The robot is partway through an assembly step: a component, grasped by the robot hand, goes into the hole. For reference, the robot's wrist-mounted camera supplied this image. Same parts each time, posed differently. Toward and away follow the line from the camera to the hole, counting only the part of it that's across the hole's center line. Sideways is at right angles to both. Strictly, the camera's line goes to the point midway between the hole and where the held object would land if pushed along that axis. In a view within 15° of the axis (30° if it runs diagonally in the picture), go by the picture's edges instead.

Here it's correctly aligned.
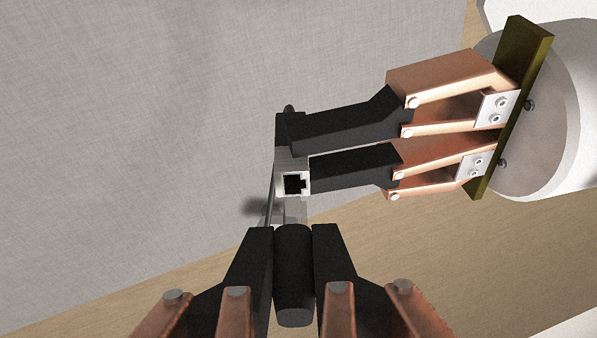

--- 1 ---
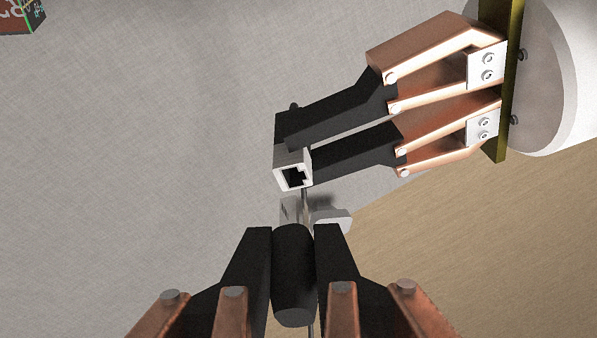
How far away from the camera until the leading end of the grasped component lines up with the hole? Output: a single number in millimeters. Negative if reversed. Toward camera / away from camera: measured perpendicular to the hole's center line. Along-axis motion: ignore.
4.6
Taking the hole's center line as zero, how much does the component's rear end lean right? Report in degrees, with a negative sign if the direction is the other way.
1
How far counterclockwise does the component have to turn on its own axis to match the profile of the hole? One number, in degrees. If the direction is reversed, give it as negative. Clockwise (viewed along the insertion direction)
-2
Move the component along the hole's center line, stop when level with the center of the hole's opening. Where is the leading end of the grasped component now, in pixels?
[292, 170]
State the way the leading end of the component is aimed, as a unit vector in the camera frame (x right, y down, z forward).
[-0.02, -0.70, 0.72]

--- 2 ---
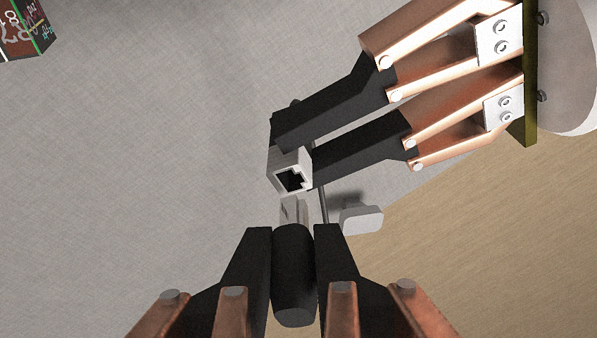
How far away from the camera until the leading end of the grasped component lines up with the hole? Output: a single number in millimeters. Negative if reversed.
-3.6
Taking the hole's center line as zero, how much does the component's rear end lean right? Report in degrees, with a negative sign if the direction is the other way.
2
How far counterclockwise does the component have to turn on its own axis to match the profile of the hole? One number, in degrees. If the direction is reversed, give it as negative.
6
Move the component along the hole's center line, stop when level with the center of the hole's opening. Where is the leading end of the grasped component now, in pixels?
[293, 187]
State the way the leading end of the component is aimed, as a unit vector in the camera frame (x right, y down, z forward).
[-0.02, -0.70, 0.72]

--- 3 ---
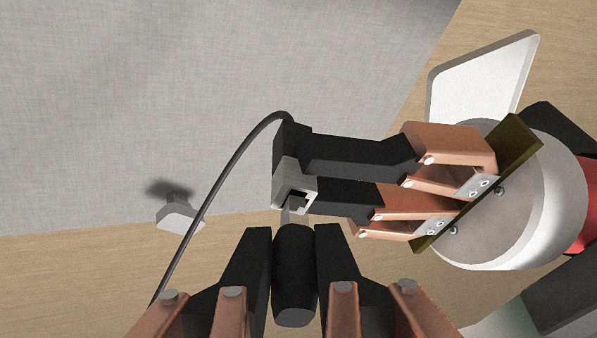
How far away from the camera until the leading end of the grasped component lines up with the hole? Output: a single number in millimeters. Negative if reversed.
-1.4
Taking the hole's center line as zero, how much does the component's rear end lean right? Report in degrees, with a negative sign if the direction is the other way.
0
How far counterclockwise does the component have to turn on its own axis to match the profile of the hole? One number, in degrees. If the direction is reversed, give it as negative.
-4
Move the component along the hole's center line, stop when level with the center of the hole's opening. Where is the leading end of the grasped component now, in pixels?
[292, 202]
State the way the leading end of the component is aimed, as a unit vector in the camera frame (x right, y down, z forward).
[-0.02, -0.70, 0.72]

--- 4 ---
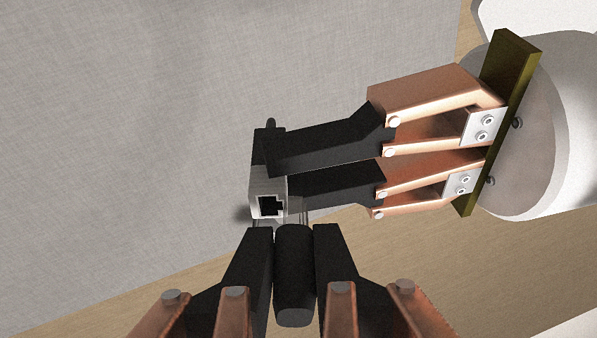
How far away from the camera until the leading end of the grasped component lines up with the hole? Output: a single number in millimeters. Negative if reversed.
1.3
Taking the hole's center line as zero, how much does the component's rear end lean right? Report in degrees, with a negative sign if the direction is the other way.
0
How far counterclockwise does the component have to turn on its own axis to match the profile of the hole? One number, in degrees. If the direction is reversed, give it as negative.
10
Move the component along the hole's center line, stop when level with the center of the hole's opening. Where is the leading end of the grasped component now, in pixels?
[292, 204]
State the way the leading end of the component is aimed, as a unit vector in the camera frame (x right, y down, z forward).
[-0.03, -0.70, 0.72]

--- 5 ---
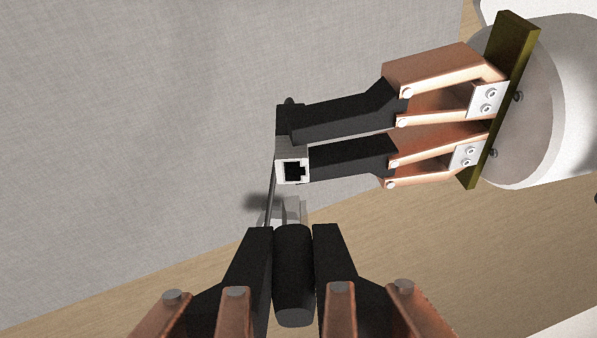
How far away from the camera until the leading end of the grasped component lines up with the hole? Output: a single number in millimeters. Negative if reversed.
1.5
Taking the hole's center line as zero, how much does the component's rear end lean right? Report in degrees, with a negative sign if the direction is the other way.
0
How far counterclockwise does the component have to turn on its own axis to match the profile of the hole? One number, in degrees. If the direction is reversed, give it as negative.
-5
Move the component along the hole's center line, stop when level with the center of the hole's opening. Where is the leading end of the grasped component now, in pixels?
[292, 169]
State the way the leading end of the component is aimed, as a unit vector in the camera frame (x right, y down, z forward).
[-0.02, -0.70, 0.71]

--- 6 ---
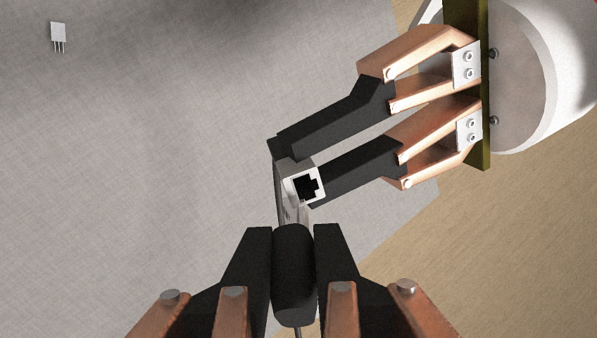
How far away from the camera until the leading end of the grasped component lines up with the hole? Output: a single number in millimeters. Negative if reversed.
-2.7
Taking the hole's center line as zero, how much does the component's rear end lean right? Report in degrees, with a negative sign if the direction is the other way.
-17
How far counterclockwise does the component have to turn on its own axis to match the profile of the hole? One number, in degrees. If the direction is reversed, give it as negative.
-4
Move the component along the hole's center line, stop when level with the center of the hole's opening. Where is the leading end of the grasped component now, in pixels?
[290, 200]
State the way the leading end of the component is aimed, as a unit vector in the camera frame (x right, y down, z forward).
[-0.02, -0.70, 0.72]
